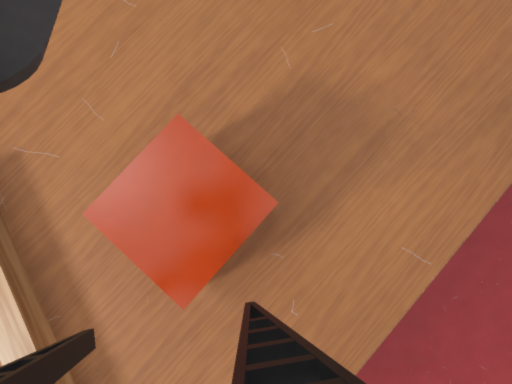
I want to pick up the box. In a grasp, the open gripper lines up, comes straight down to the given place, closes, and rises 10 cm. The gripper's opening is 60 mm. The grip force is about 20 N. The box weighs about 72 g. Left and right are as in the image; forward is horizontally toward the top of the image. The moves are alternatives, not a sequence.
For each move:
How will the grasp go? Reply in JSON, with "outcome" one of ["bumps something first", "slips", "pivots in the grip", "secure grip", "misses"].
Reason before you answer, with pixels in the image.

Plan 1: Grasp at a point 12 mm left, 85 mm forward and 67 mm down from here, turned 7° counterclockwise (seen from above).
Open fingertips: (140, 166) and (230, 142)
Their height above the table: 20 mm
Way in: clear.
The fingers overlap it by 37 mm from their tips.
They meet a corner or a slope.
That's too steep for friction to hold.
Answer: {"outcome": "slips"}

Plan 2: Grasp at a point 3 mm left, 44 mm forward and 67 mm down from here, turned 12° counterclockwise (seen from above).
Open fingertips: (153, 234) and (242, 200)
Their height above the table: 20 mm
Way in: a finger hits the box at (248, 198).
Answer: {"outcome": "bumps something first"}
